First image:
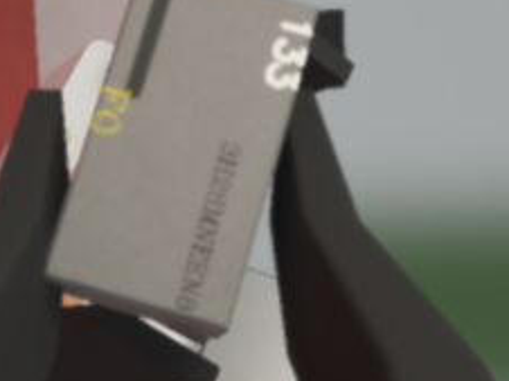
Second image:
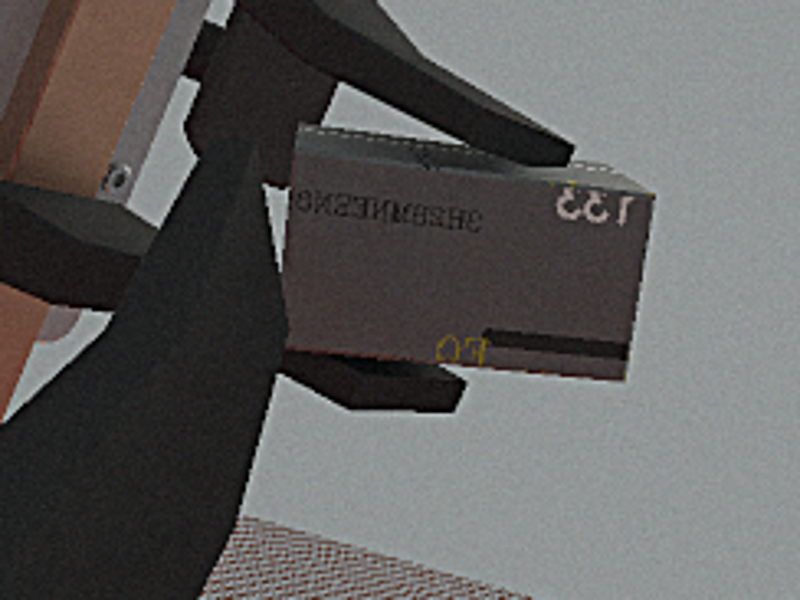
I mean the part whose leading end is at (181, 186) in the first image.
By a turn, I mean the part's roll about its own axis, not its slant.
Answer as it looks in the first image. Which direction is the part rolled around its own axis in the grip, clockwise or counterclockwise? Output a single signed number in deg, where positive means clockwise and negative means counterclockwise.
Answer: 16

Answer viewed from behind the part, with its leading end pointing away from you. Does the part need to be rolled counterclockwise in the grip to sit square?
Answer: Yes

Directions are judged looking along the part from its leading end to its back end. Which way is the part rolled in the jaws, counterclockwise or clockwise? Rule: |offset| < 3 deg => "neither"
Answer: Counterclockwise
